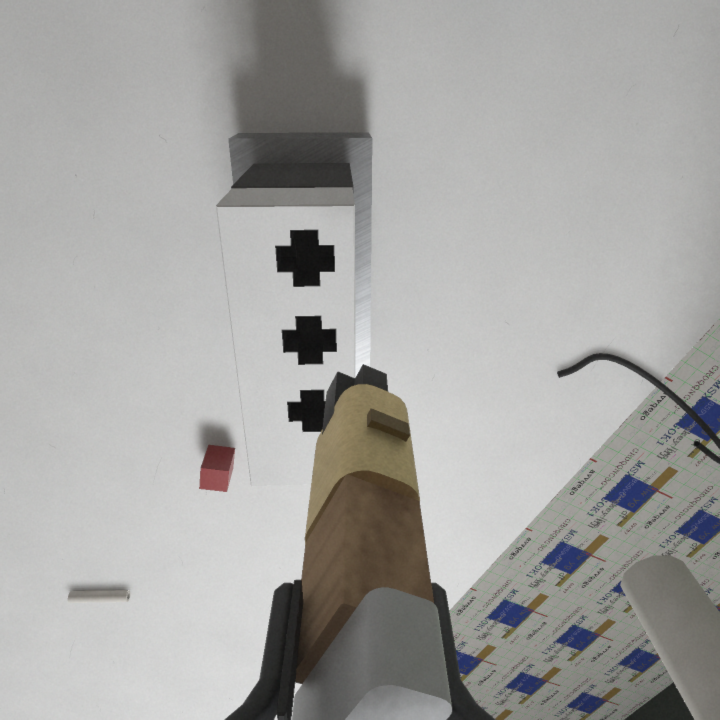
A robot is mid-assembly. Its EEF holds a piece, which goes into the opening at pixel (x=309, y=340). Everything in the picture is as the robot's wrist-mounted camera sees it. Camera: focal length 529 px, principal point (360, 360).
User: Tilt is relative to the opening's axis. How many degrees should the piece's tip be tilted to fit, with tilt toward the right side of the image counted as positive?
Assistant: -2°

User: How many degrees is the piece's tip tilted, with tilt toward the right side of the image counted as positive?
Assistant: 2°

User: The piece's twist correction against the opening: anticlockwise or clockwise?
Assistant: The twist correction is anticlockwise.

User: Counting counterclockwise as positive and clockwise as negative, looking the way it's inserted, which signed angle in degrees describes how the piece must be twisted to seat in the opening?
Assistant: 25°

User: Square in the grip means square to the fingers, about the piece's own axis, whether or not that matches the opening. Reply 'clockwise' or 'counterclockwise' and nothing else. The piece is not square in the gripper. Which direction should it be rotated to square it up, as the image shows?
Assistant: counterclockwise

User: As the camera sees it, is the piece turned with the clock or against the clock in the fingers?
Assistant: with

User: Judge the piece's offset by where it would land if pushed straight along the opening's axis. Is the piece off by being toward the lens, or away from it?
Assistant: Toward the lens, 9.9 mm.

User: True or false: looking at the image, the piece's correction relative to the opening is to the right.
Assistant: False

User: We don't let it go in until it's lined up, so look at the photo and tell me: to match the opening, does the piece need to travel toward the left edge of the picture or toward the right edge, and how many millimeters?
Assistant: Toward the left edge, 18.0 mm

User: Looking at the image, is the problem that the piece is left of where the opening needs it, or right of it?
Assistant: It's right of it.
